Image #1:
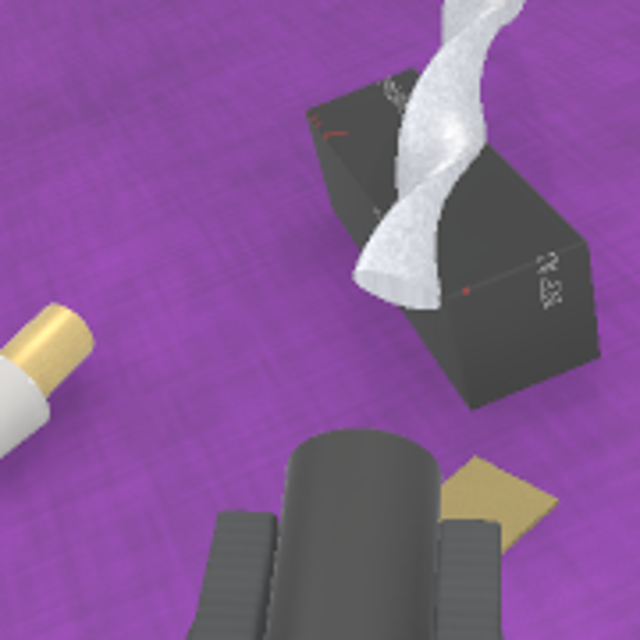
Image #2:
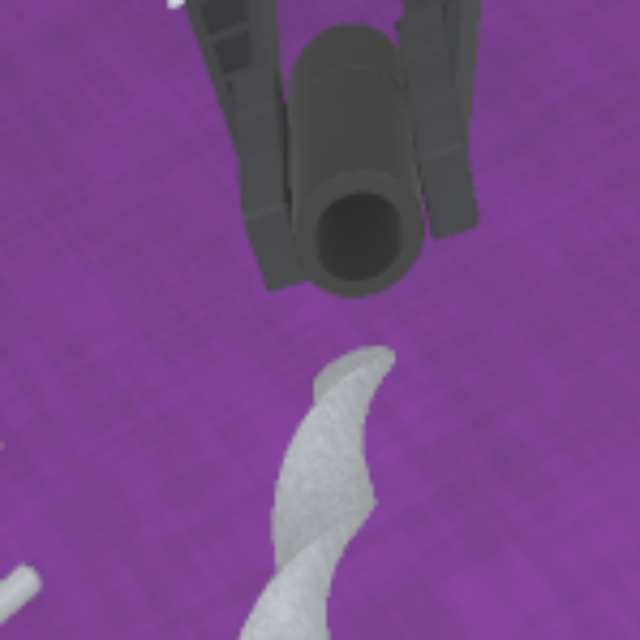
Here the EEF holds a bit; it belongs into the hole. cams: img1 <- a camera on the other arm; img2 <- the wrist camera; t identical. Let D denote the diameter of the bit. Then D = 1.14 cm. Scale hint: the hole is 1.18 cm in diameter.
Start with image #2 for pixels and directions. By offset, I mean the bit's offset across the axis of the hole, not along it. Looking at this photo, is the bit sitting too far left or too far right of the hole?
It's sitting too far left.
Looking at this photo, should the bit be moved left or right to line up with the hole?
It should be moved right.
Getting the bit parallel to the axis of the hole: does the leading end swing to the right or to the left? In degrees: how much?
10 degrees left
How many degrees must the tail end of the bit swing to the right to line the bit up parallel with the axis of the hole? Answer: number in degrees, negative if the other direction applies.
10
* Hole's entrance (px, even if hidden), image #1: (364, 471)
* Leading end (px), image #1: (396, 290)
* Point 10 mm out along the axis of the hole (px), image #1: (370, 399)
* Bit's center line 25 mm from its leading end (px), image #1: (440, 142)
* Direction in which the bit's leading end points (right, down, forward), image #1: [-0.24, 0.88, -0.41]
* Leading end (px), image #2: (353, 373)
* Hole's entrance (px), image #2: (358, 238)
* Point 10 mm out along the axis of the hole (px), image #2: (362, 283)
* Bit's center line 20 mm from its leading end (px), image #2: (328, 482)
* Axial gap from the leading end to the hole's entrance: 26.9 mm
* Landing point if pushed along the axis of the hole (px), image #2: (344, 244)
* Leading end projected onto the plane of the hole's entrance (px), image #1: (382, 473)
